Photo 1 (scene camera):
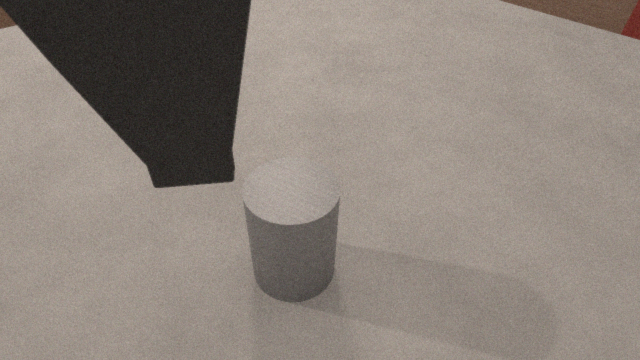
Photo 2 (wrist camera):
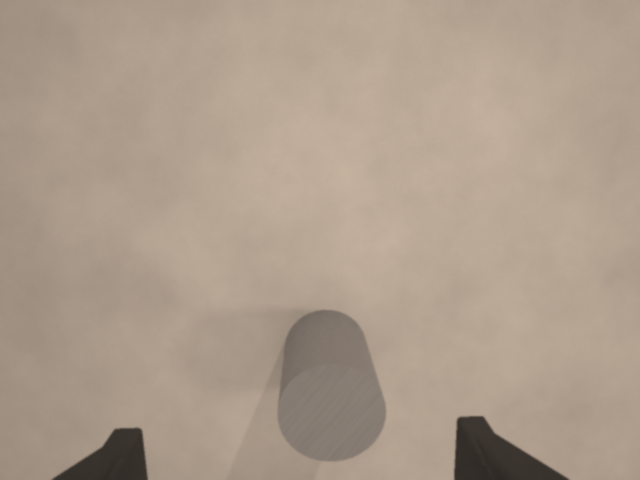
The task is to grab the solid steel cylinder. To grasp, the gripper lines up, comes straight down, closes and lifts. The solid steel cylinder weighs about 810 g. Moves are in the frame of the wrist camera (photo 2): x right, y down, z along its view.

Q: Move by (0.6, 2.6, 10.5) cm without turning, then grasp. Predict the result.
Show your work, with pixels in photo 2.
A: Open fingertips: (241, 405) and (404, 400)
Their height above the table: 2.6 cm
Way in: clear.
The fingers overlap it by 3.6 cm from their tips.
Width at the pads: 4.2 cm
Once gripped, the pads press on it about 15° from head-on.
Weight: about 810 g
Center of mass: (328, 376), 1.8 cm horizontally from the middle of where it's gripped
The pads can hold that.
Answer: It's held firmly, and lifts cleanly.

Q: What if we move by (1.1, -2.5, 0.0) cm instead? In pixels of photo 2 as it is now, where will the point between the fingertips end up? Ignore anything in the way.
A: (342, 361)

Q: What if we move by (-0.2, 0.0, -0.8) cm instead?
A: (291, 468)

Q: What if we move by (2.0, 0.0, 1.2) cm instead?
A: (368, 433)

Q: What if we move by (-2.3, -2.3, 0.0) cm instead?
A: (216, 370)

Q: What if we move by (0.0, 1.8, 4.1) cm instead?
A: (306, 447)

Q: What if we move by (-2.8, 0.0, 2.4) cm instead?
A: (219, 418)

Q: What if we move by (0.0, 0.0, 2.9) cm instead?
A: (305, 412)
